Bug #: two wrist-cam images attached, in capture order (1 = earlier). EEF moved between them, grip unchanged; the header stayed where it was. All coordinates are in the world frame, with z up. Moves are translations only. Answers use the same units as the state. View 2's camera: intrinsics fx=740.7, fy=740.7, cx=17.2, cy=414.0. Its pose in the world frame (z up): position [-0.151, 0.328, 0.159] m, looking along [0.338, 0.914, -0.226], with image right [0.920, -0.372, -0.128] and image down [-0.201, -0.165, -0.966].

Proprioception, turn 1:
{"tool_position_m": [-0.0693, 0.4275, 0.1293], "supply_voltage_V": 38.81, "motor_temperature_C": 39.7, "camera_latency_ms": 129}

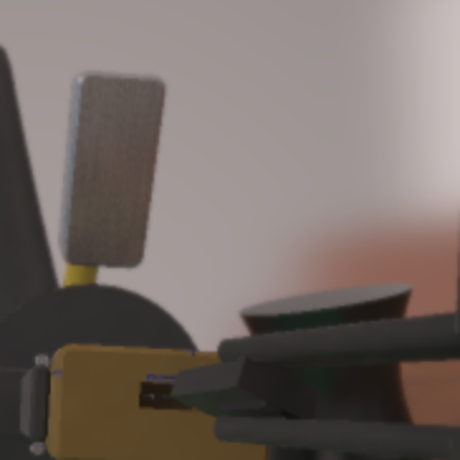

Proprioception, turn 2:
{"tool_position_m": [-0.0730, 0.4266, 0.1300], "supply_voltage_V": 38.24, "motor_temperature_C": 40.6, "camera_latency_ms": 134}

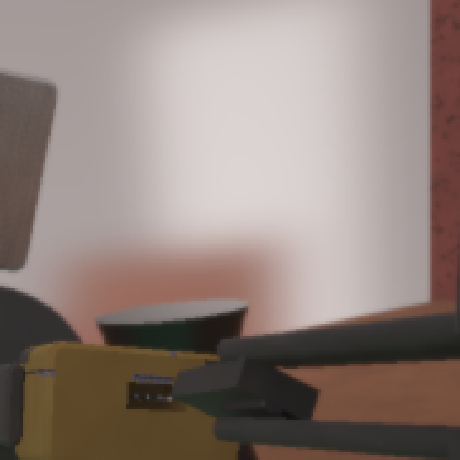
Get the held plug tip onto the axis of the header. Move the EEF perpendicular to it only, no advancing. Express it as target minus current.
[-0.0025, 0.0001, 0.0009]
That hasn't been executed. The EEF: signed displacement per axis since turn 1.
[-0.0037, -0.0009, 0.0007]
